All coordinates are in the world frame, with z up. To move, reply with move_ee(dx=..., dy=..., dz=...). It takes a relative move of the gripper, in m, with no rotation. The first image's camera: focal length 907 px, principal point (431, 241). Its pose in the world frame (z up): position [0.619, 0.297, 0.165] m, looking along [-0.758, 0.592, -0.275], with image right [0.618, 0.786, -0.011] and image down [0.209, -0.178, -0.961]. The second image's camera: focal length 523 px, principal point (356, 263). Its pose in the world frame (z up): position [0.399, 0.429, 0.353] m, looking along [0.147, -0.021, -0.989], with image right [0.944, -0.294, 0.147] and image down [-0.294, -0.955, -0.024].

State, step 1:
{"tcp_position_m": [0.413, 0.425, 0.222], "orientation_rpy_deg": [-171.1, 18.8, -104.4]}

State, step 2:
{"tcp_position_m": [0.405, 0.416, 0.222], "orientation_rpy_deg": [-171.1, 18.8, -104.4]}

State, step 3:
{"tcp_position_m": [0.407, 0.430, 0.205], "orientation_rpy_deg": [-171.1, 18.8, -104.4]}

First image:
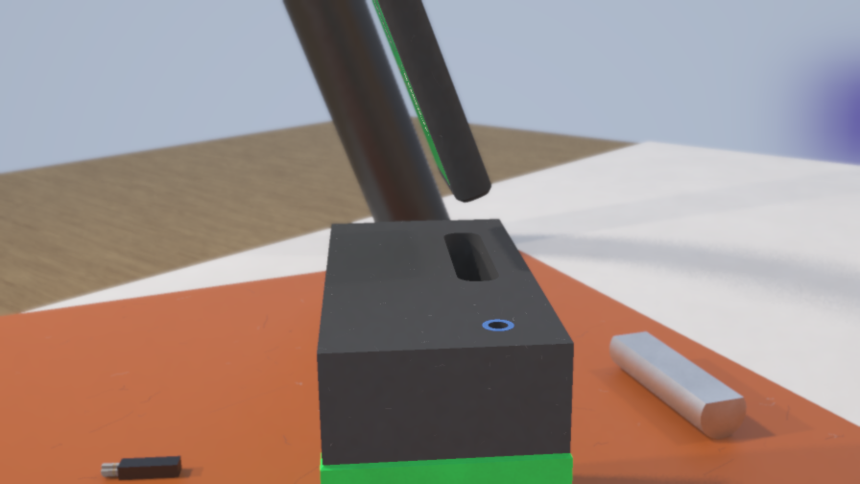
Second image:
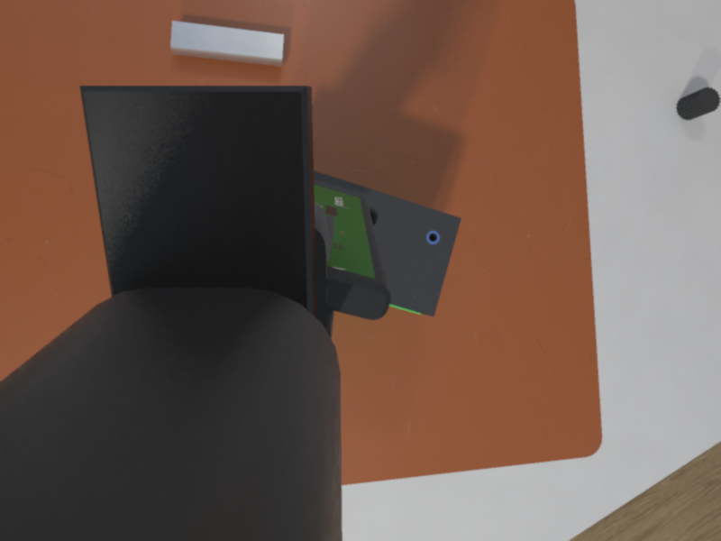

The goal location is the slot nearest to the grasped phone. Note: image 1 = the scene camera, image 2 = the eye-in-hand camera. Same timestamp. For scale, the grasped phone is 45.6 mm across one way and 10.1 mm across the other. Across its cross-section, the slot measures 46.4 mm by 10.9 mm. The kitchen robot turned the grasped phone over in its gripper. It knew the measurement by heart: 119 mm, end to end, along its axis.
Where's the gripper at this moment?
[0.407, 0.430, 0.205]
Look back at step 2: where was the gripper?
[0.405, 0.416, 0.222]
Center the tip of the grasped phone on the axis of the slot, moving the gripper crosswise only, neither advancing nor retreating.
move_ee(dx=0.007, dy=-0.005, dz=0.000)
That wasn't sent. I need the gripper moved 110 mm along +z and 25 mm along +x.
move_ee(dx=0.025, dy=0.000, dz=0.110)
